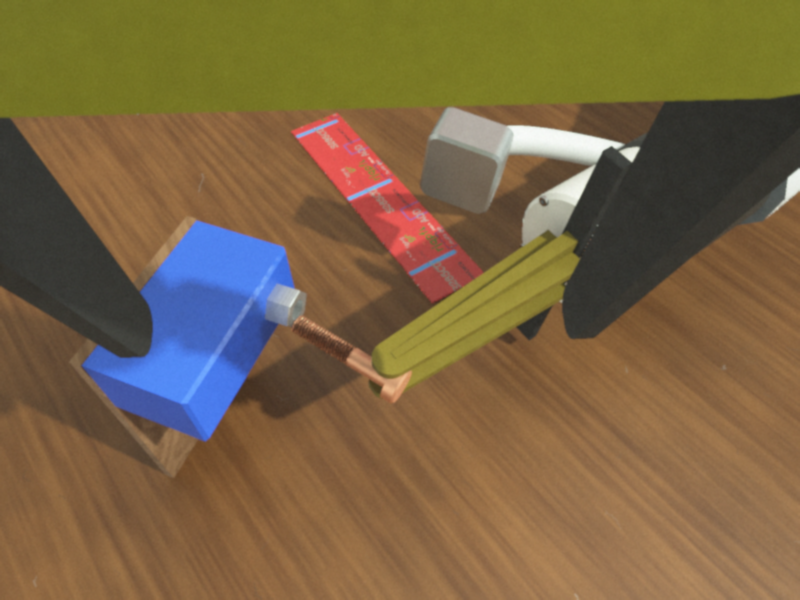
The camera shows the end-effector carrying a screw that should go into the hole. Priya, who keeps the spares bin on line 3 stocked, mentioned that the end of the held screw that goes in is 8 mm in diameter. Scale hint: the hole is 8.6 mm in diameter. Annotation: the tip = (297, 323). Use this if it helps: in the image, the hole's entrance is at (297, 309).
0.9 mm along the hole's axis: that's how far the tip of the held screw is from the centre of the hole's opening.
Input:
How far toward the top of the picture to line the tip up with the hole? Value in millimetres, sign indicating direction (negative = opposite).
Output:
5.2

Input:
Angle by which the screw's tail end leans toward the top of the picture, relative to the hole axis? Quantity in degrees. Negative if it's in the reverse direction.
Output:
-12

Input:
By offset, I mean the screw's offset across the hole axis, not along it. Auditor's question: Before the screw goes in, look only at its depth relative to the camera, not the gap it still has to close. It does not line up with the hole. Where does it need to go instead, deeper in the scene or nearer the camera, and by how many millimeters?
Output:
Nearer the camera, 2.1 mm

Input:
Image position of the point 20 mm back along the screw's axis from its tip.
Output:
(338, 348)

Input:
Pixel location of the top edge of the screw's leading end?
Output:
(302, 315)

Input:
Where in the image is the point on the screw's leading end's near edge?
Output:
(293, 322)

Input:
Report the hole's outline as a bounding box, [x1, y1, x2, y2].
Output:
[292, 299, 302, 320]

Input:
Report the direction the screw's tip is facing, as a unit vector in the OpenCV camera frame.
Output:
[-0.85, -0.48, 0.22]

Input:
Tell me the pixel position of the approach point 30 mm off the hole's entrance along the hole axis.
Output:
(367, 332)

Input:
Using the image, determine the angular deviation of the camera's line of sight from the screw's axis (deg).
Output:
71 degrees

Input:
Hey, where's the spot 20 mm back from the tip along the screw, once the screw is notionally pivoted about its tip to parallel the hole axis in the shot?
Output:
(343, 338)

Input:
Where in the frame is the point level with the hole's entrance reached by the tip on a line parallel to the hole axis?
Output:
(295, 322)

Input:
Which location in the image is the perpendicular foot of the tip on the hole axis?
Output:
(299, 310)
